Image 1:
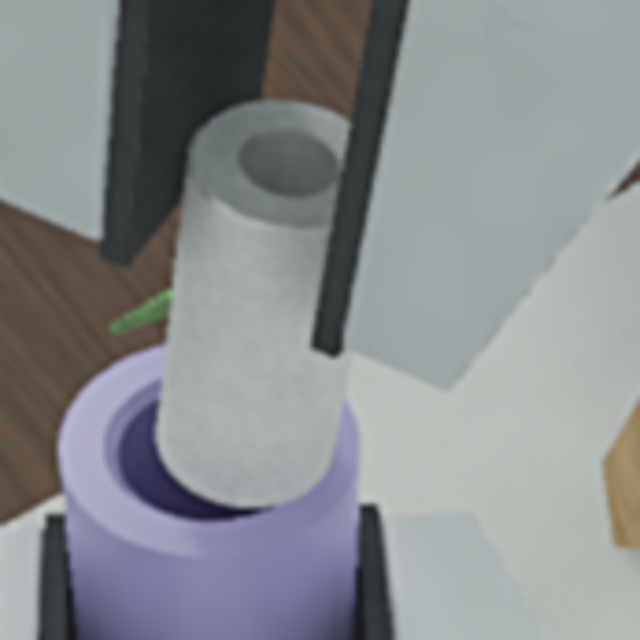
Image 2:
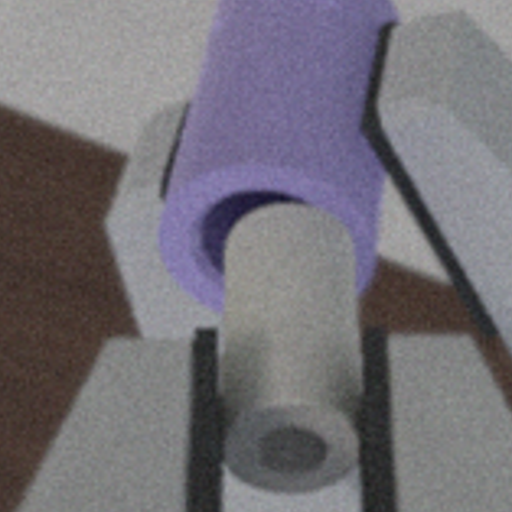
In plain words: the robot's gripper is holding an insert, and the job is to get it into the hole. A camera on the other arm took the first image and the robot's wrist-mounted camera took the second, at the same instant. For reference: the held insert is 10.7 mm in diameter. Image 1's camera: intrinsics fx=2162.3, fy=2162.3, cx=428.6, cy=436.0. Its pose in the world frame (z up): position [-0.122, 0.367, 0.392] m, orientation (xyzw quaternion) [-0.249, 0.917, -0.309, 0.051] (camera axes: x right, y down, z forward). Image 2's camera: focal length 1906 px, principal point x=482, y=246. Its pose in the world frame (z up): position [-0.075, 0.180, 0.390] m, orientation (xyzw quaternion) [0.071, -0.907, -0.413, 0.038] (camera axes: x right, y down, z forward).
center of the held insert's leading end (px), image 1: x=245, y=438
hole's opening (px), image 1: x=211, y=443
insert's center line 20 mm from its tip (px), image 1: x=283, y=197
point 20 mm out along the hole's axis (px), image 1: x=204, y=188
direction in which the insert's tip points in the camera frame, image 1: [-0.17, 0.65, 0.74]
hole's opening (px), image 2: x=267, y=248
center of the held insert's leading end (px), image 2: x=290, y=251
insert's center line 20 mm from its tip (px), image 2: x=291, y=426
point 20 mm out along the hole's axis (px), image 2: x=233, y=421
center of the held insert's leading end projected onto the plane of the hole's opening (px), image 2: x=291, y=245
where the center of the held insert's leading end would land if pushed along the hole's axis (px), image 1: x=245, y=447

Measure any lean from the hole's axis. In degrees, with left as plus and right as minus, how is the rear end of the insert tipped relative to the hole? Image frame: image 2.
-7.0°

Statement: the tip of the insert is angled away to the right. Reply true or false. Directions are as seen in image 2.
false

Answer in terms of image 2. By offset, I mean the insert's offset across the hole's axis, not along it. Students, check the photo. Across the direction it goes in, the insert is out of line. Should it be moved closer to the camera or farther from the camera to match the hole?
Farther

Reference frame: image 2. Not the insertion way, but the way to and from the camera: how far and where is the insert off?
0.8 mm too close to the camera
